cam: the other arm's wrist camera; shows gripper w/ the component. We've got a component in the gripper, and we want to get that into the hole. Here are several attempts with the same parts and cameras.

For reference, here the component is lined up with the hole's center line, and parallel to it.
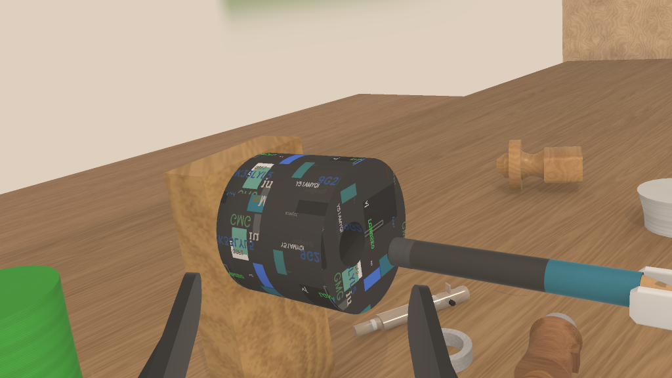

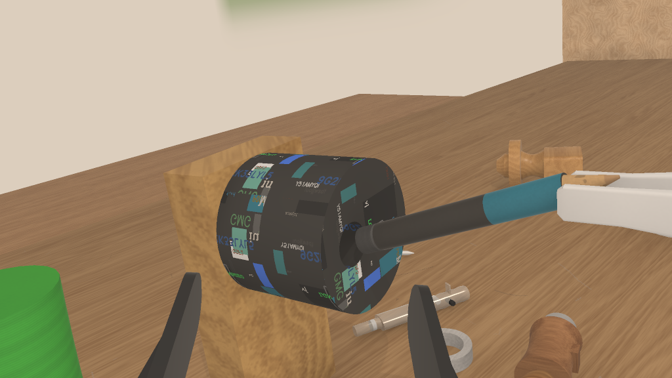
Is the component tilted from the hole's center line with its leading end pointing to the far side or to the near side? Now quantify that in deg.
Far side, 9°
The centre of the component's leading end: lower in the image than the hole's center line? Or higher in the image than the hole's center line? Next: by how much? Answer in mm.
Higher, 2.0 mm
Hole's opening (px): [352, 244]

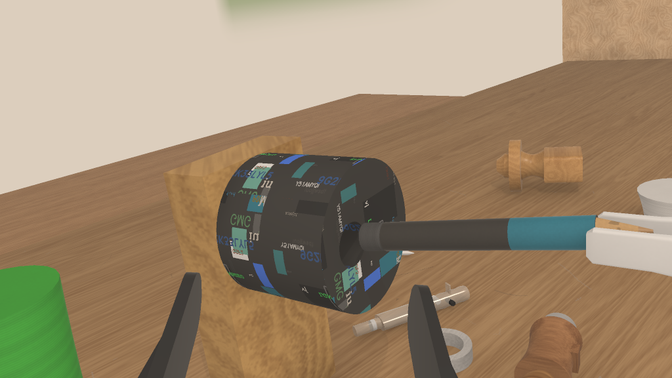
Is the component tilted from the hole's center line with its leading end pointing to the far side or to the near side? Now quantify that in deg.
Near side, 1°
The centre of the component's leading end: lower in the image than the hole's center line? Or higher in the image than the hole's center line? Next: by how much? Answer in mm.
Higher, 3.7 mm
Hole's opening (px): [352, 244]
